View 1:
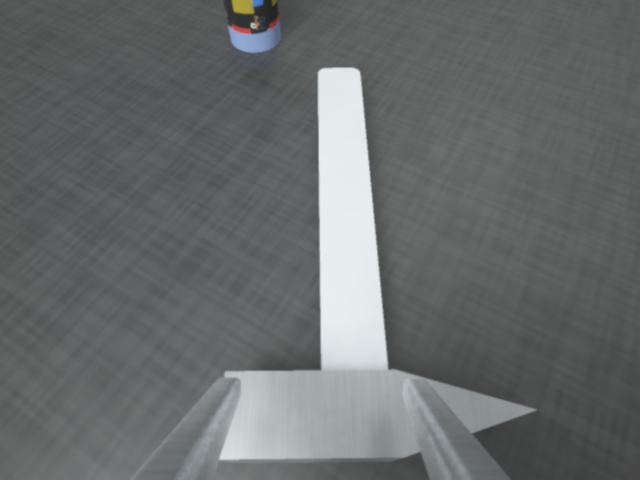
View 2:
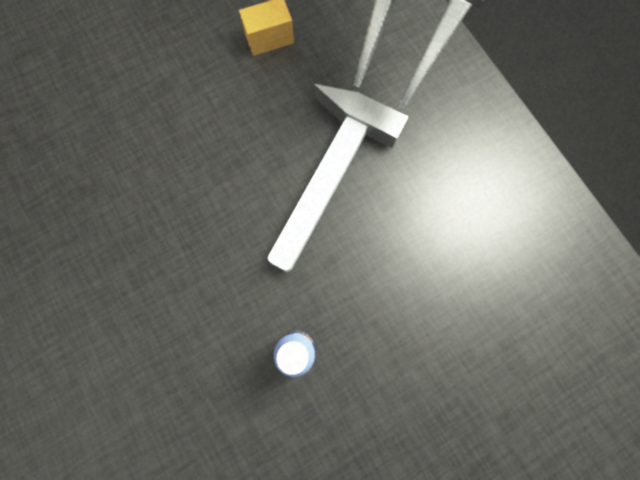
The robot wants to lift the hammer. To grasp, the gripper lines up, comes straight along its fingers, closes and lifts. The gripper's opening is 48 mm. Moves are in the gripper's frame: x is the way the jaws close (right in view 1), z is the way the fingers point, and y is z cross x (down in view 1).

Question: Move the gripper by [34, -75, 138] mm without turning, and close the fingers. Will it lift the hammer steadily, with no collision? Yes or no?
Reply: No

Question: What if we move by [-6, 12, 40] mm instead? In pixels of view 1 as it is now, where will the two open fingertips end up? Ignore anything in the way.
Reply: [245, 363] and [366, 364]

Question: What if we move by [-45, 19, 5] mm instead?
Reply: [102, 434] and [254, 435]

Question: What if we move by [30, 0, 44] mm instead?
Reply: [335, 332] and [454, 332]
